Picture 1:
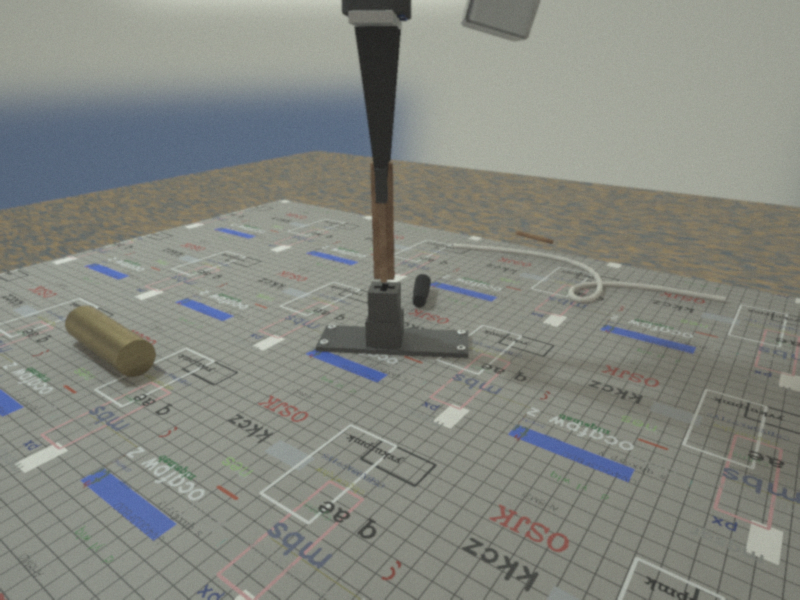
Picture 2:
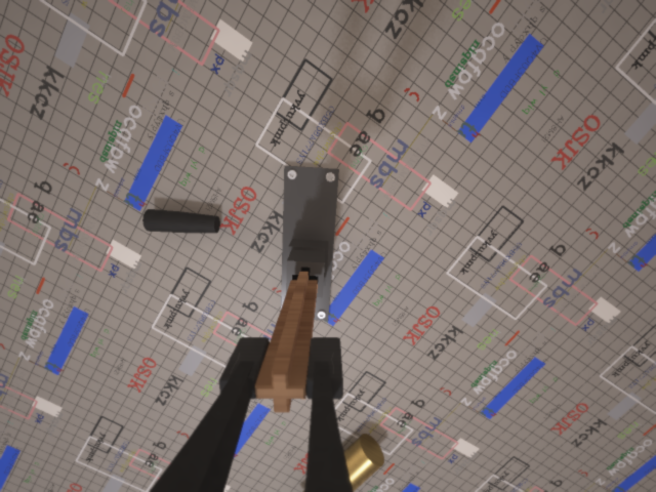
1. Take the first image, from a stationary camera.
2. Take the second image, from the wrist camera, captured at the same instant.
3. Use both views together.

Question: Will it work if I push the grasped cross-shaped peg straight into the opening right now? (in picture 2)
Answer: Not yet. Turn the grasped cross-shaped peg 4° clockwise, as seen from its rear end. Then push it straight in.
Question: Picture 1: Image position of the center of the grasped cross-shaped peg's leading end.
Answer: x=384, y=278
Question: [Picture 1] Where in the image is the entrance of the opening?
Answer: x=384, y=287
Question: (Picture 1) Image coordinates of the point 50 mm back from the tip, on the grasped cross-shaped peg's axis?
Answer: x=382, y=210
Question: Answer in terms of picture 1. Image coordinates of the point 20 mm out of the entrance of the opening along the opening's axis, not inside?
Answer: x=383, y=261
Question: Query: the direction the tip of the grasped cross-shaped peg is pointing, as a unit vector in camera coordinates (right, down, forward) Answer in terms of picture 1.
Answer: [0.01, 0.92, 0.39]
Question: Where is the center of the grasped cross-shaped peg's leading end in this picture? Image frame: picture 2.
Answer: x=304, y=283
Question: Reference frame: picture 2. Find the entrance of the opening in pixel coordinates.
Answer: x=305, y=279
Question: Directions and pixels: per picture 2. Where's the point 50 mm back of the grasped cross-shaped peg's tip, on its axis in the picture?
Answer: x=293, y=333
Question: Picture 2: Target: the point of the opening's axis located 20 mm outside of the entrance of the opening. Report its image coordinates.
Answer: x=302, y=294
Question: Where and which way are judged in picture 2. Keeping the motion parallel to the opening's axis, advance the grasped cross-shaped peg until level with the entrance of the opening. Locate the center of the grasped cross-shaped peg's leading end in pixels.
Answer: x=305, y=279
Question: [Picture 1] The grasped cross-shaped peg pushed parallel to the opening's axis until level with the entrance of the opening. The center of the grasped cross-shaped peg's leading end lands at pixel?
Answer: x=384, y=287
